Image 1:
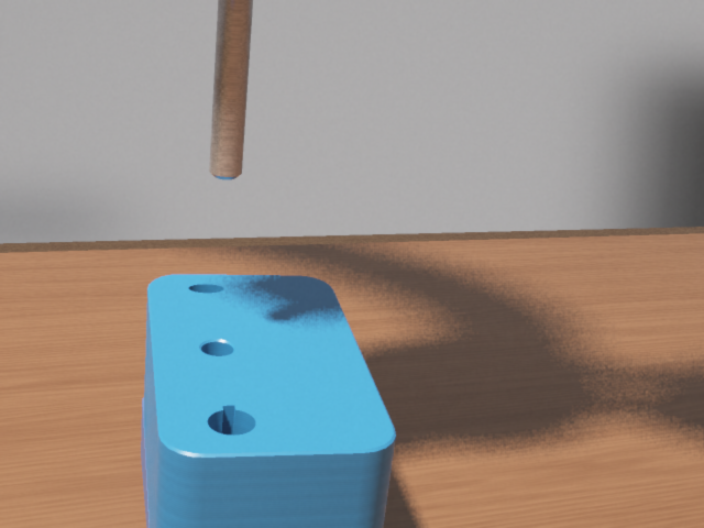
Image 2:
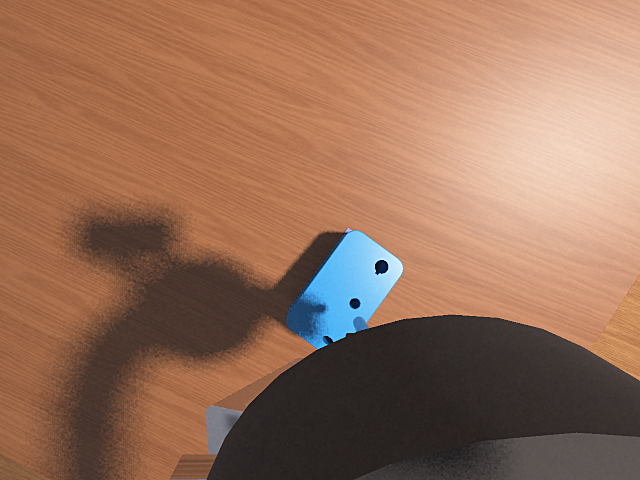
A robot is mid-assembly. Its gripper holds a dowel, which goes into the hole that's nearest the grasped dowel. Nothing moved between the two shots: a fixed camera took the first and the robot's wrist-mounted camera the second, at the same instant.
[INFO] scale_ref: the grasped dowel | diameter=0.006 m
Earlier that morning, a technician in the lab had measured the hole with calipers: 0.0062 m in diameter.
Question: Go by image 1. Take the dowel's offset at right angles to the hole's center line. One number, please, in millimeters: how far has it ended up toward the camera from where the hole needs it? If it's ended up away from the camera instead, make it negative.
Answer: -2.9 mm
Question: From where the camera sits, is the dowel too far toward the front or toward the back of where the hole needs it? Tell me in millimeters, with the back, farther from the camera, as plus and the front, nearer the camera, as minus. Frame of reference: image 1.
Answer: +2.9 mm
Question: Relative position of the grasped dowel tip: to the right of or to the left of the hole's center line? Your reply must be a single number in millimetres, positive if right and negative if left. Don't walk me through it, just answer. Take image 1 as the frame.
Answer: -0.5
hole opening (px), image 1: (217, 347)
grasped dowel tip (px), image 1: (225, 176)
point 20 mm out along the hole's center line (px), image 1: (223, 251)
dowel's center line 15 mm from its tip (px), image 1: (230, 95)
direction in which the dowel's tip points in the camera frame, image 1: [-0.10, 0.92, 0.39]
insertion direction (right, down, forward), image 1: [-0.10, 0.92, 0.39]
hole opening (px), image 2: (354, 303)
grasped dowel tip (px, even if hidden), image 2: (359, 322)
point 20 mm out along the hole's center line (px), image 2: (358, 310)
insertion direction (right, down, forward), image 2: [0.00, 0.01, 1.00]
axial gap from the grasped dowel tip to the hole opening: 33.7 mm
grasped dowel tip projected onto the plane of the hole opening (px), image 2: (352, 307)
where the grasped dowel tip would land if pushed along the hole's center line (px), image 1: (215, 340)
